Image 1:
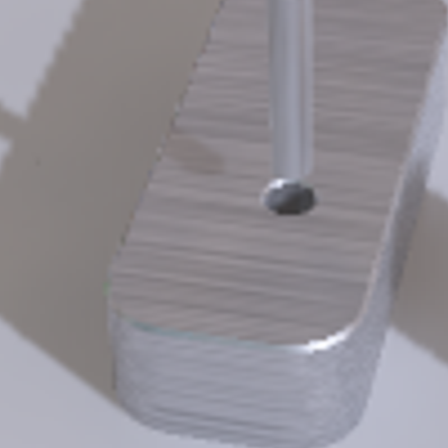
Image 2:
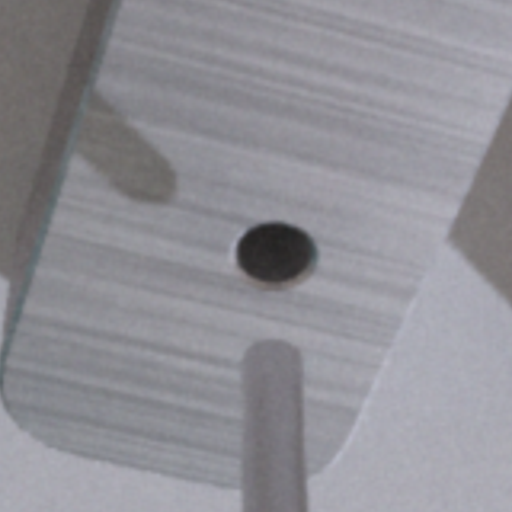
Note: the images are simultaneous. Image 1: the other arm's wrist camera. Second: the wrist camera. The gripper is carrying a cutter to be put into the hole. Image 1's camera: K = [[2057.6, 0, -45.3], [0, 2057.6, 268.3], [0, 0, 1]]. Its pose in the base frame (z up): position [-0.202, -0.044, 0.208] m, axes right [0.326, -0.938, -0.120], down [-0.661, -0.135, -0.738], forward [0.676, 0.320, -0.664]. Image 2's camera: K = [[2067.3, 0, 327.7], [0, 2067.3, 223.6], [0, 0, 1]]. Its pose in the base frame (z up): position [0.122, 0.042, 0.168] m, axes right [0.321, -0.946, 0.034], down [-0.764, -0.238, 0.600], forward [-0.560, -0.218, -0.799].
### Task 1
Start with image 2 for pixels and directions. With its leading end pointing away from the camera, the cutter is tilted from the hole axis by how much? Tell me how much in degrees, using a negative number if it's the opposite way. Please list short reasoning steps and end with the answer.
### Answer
If it were straight, the cutter would be seen about 41° from end-on
It's seen about 41° from end-on
Its rear end leans 41 - 41 = 0°
So: 0

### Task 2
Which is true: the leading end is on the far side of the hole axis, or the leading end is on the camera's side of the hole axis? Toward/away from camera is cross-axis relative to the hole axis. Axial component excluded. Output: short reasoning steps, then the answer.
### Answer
Image 2: leading end at (272, 358), hole at (273, 256)
Image 1: leading end at (291, 171), hole at (290, 196)
Let g be the gap along the axis, d the offset away from image 2's camera, and s the offset to the right in image 2
s ≈ -0.3 mm
In image 2 it looks 9.0 mm out along the axis: 0.61 g + 0.79 d = 9.0
In image 1 it looks 3.4 mm out along the axis: 0.76 g - 0.65 d + 0.07 s = 3.4
Solving: g = 8.6 mm, d = 4.8 mm
So: far side

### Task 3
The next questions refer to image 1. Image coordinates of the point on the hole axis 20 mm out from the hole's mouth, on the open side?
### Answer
(288, 81)

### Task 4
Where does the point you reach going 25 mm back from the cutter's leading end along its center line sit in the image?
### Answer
(289, 19)

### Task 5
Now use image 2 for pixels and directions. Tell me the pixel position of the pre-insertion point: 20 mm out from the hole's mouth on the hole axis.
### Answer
(276, 404)

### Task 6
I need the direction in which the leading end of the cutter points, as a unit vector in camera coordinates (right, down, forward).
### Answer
[-0.03, -0.60, 0.80]

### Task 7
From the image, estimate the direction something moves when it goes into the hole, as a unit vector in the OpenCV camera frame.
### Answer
[-0.03, -0.60, 0.80]

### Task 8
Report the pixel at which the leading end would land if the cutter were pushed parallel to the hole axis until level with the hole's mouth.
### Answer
(271, 297)

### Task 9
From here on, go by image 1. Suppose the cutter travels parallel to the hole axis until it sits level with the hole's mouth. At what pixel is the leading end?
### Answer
(292, 219)

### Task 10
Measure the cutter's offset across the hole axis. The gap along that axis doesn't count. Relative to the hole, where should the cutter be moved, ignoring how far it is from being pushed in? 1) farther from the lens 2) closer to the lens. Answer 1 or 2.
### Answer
1

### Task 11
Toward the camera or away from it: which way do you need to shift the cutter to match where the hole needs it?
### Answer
Away
